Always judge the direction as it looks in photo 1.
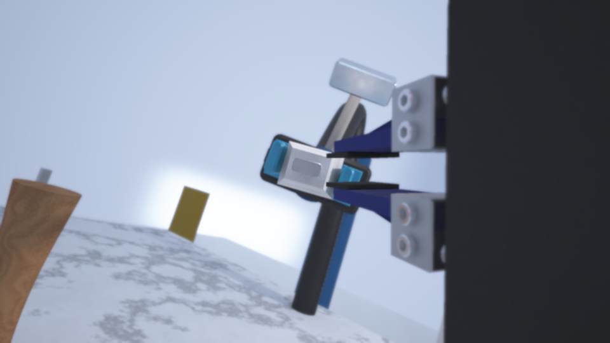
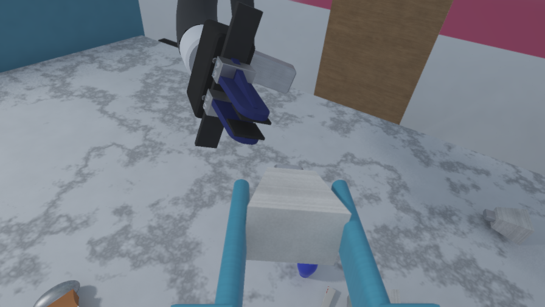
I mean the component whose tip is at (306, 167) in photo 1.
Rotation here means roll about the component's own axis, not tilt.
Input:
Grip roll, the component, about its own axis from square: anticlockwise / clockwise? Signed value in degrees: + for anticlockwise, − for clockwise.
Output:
5
